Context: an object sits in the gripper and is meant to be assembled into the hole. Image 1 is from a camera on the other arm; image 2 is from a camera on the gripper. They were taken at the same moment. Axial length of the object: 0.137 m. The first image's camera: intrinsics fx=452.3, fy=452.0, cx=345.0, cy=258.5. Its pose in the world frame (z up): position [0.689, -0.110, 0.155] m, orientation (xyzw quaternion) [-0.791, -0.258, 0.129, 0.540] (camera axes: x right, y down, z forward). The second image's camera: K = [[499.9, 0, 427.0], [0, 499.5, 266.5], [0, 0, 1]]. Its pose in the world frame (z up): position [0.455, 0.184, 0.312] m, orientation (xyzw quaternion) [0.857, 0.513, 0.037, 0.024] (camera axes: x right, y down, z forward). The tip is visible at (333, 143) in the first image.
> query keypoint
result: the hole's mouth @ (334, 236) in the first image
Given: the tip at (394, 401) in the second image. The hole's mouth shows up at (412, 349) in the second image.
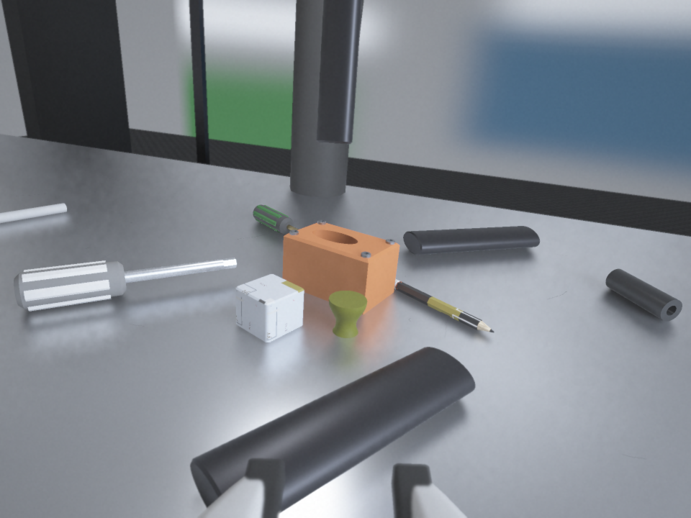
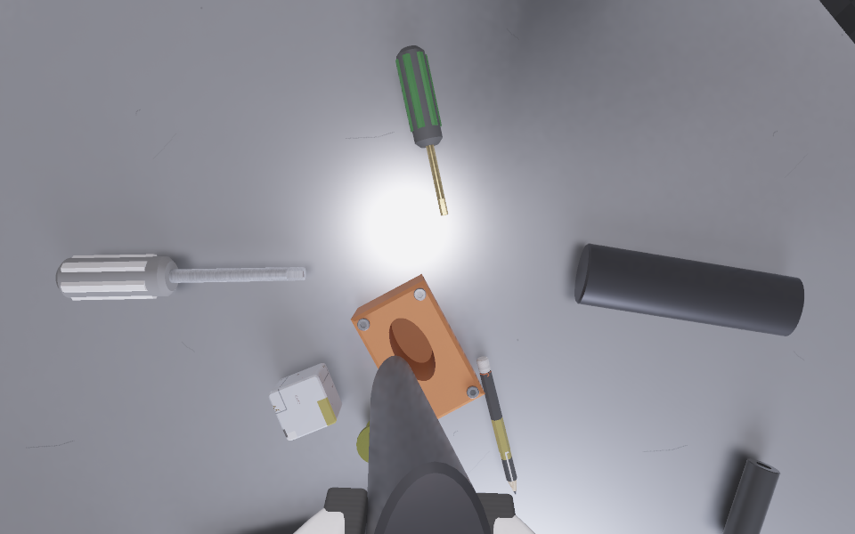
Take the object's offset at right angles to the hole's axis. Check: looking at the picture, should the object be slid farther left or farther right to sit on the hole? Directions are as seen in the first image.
Farther right

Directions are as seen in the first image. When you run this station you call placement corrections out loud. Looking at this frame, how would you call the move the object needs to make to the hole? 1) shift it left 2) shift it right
2

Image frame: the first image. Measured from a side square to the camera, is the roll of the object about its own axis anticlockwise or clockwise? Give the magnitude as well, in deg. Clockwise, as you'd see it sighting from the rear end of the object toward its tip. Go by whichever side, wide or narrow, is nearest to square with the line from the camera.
26° anticlockwise

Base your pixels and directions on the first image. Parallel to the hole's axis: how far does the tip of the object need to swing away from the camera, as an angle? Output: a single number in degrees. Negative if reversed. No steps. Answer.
9

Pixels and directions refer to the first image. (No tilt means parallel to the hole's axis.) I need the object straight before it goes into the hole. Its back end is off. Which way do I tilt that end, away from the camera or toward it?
Toward the camera.

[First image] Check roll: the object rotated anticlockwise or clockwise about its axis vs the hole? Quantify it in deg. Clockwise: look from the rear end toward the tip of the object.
30° clockwise

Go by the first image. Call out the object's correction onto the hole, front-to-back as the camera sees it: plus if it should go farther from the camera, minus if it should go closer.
+7.9 mm

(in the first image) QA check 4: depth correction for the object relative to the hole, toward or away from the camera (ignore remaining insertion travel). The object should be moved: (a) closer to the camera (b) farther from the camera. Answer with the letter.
b
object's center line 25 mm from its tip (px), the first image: (336, 103)
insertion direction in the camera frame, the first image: [-0.07, 0.92, 0.38]
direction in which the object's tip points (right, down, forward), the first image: [-0.07, 0.97, 0.24]
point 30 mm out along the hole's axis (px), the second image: (412, 364)
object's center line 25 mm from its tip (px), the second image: (396, 415)
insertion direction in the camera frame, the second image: [-0.04, -0.08, 1.00]
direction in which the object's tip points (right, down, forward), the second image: [-0.11, 0.06, 0.99]
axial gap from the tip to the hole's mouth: 69.1 mm
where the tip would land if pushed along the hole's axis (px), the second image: (397, 357)
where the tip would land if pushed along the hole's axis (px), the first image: (327, 239)

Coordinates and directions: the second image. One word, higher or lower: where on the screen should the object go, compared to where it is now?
higher

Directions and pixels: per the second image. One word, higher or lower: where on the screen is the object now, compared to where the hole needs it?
lower

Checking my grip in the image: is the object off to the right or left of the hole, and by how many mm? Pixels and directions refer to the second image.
Left, 8.2 mm

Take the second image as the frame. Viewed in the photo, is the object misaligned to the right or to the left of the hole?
Left
